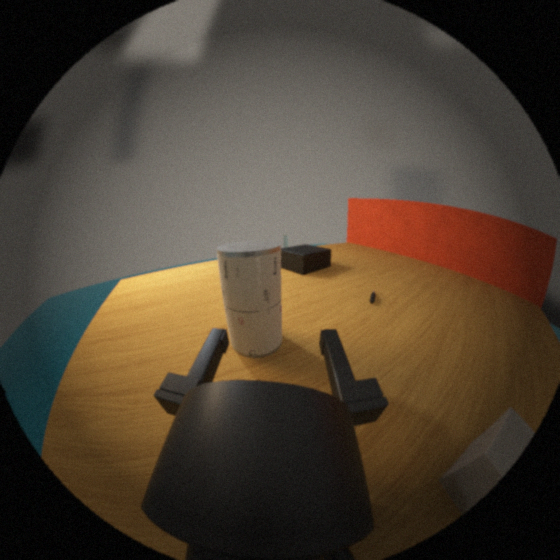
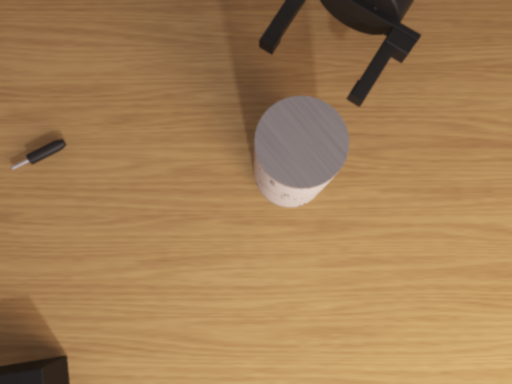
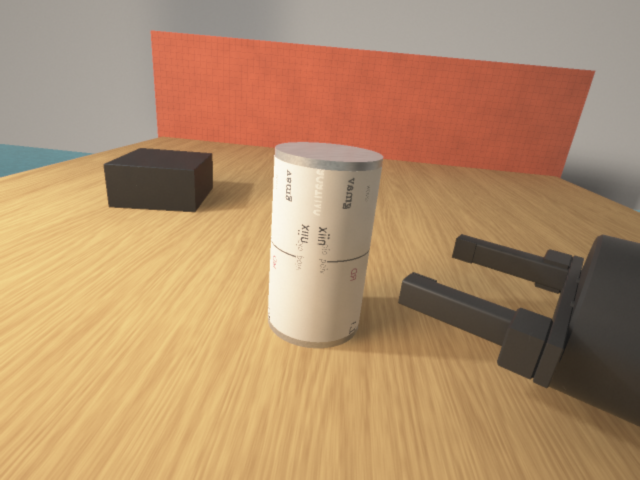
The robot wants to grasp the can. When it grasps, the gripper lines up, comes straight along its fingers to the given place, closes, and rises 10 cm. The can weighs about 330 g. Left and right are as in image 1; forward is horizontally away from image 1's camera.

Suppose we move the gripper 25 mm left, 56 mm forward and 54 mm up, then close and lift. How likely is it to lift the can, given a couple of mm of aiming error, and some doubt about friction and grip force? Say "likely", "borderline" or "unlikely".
borderline

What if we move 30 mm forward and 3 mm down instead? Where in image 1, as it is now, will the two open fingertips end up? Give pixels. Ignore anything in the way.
[236, 320] and [313, 320]

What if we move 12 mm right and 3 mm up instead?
[242, 333] and [334, 332]
